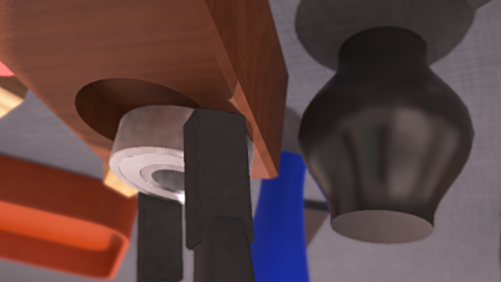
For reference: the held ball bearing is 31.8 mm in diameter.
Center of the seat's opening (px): (144, 120)
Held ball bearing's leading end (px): (186, 141)
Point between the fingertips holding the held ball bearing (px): (182, 159)
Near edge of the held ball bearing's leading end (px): (197, 109)
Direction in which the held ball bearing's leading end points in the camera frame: [0.19, -0.90, 0.40]
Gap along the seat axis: 2 mm
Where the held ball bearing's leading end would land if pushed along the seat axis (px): (188, 133)
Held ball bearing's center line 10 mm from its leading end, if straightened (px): (178, 180)
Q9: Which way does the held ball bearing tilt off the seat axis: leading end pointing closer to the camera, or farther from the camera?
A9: Closer
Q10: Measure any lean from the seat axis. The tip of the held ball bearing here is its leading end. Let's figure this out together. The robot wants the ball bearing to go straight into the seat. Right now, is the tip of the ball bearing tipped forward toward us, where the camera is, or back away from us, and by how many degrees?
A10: Forward toward us, 2 degrees.
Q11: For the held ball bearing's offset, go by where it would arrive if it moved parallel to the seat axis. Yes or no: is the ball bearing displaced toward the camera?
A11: No
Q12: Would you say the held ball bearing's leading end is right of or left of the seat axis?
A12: Right
